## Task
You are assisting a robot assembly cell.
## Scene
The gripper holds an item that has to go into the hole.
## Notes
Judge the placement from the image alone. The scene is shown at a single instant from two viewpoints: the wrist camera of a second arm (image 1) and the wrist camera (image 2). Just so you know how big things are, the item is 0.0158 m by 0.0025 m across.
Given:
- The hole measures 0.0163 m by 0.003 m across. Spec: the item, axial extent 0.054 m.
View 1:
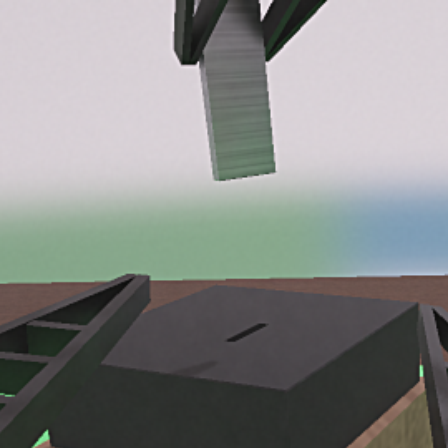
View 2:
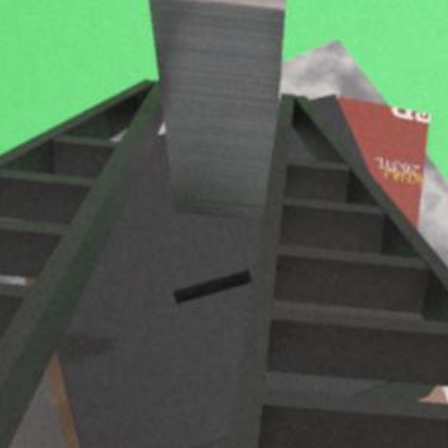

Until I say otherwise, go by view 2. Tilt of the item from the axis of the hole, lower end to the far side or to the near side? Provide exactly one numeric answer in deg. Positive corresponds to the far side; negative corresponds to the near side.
0.7
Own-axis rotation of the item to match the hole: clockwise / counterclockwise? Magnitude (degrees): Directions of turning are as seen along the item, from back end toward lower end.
counterclockwise, 24.0°
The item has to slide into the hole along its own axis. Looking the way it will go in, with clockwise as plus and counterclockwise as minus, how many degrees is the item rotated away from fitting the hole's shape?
+24.0°
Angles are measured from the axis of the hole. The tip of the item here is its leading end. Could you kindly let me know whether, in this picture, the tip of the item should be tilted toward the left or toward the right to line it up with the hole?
The tip should be tilted toward the left.
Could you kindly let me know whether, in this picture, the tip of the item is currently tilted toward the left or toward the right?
The tip is tilted toward the right.
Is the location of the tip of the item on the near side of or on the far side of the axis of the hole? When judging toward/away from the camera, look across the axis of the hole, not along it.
near side
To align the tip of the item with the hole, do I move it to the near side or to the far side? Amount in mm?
far side, 3.0 mm
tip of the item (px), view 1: (245, 176)
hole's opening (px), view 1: (247, 332)
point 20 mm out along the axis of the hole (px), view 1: (240, 254)
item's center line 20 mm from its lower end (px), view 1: (235, 85)
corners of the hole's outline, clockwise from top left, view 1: (224, 340), (259, 323), (269, 324), (234, 342)
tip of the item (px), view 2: (224, 210)
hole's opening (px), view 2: (213, 286)
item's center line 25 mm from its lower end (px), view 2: (221, 129)
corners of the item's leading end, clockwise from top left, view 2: (177, 199), (271, 208), (270, 222), (175, 212)
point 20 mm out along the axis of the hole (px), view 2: (214, 243)
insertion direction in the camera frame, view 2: [-0.14, 0.48, 0.87]
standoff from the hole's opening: 38.6 mm
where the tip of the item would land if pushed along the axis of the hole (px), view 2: (219, 300)
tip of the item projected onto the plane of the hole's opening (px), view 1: (259, 333)
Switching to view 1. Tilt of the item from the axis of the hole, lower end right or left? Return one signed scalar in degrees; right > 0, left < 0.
1.3
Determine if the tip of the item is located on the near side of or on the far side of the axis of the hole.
near side
